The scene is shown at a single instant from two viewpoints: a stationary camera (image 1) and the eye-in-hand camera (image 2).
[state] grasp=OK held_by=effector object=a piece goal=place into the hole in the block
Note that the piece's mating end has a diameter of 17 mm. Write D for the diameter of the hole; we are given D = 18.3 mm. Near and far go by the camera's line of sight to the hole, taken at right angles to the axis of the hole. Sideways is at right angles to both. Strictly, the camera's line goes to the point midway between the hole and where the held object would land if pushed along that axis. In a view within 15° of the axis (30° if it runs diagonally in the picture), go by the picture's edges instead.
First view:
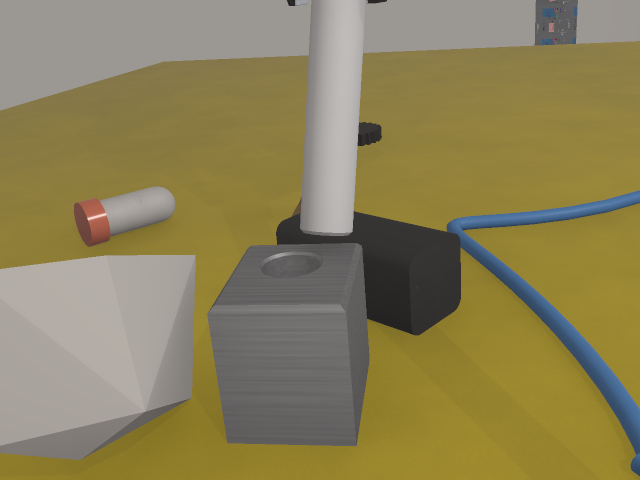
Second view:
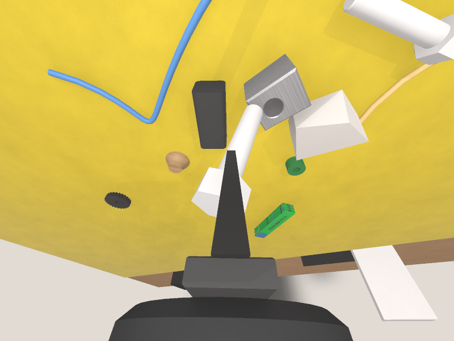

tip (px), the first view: [326, 233]
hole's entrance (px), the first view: [290, 263]
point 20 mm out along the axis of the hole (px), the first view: [284, 202]
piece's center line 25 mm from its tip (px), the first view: [330, 155]
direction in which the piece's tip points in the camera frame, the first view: [-0.05, 0.99, 0.11]
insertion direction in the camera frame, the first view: [0.08, 0.93, 0.36]
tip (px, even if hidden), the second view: [253, 112]
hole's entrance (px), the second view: [273, 108]
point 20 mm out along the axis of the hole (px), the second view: [277, 119]
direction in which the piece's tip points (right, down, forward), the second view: [0.31, -0.74, 0.60]
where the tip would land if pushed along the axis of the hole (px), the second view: [253, 110]
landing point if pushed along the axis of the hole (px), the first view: [327, 243]

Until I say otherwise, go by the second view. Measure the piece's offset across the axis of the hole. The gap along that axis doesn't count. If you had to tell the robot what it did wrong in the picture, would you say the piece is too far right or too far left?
I'd say it's too far left.

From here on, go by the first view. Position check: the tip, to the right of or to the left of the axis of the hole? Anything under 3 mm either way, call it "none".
right

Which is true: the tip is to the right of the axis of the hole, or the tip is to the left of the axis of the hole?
right

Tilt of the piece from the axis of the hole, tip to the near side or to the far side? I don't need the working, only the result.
near side
